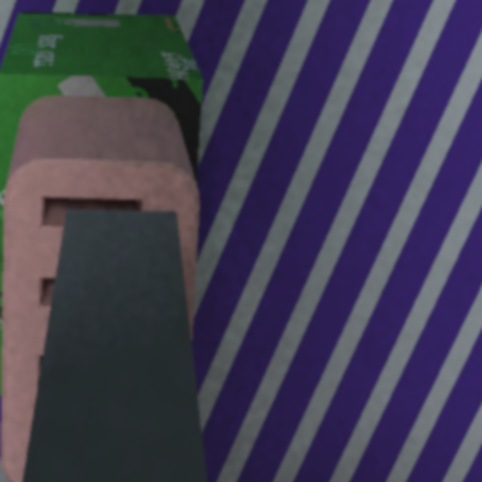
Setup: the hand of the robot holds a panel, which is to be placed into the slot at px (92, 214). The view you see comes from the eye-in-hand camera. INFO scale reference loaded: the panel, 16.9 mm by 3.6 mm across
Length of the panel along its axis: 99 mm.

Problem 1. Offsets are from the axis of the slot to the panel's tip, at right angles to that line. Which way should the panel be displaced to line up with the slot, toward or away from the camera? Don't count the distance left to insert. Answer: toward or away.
away
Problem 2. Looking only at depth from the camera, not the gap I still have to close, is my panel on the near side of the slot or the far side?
It's on the near side.
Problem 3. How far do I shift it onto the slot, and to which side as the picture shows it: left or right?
5.0 mm to the left
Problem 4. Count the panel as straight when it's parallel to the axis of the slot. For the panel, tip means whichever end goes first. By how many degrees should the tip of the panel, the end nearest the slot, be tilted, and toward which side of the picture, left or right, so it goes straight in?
3° to the left
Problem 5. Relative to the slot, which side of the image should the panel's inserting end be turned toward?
Left
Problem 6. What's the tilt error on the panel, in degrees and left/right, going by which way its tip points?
3° right
